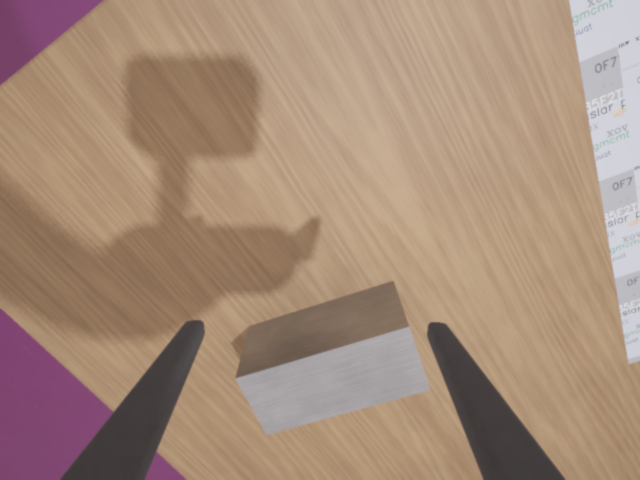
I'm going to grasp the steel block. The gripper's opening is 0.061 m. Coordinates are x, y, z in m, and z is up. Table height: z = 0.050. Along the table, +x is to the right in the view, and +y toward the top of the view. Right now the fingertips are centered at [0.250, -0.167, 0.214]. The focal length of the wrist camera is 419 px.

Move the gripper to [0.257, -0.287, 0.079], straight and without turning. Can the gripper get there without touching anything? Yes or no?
No

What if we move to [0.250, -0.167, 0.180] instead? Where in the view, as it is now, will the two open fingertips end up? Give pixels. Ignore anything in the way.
[229, 270] and [403, 272]

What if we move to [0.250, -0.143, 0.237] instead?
[163, 293] and [466, 295]
